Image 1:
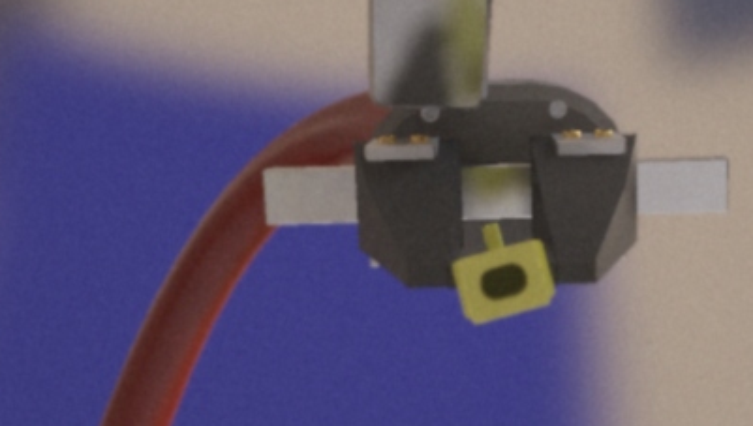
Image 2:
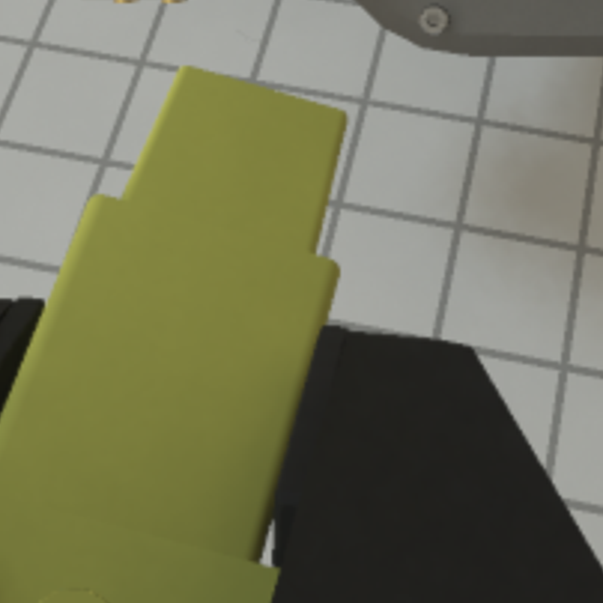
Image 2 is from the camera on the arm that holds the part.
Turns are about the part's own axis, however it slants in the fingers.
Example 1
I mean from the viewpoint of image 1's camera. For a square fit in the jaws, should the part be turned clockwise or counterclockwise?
clockwise
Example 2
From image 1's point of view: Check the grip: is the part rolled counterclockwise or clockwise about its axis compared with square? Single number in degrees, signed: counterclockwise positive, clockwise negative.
+14
